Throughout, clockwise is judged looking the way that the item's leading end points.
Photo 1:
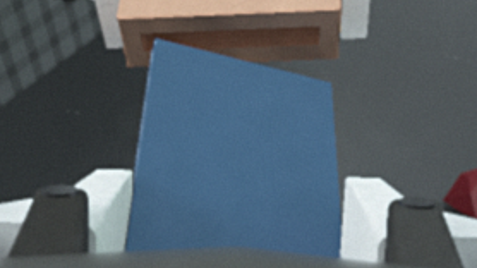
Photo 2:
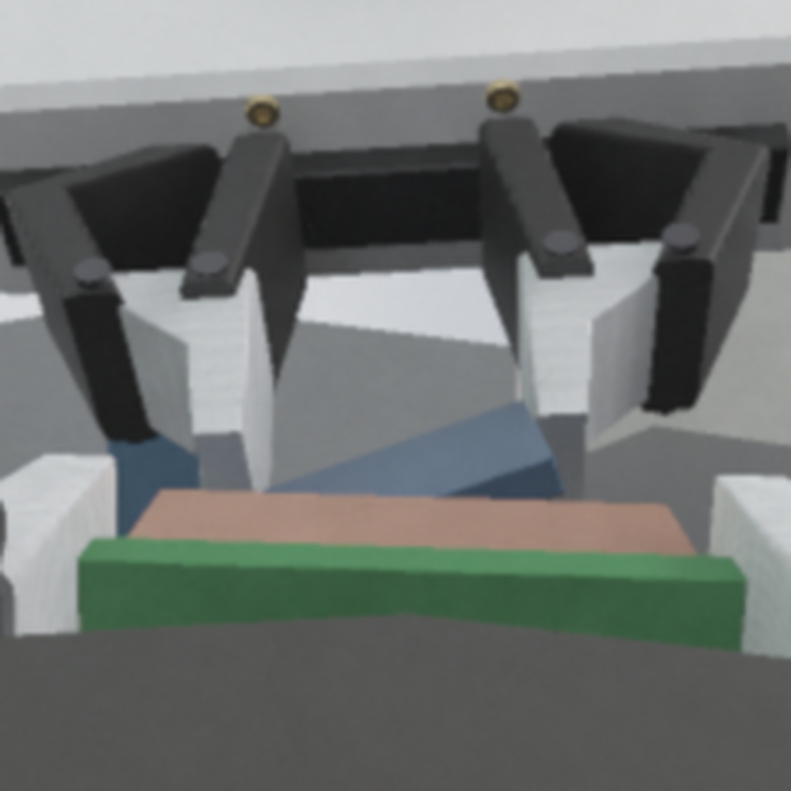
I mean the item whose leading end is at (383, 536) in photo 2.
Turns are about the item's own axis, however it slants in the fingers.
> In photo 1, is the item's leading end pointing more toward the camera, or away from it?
Away
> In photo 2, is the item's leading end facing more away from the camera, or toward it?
Toward
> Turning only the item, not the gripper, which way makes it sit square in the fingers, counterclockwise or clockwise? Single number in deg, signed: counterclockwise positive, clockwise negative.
16
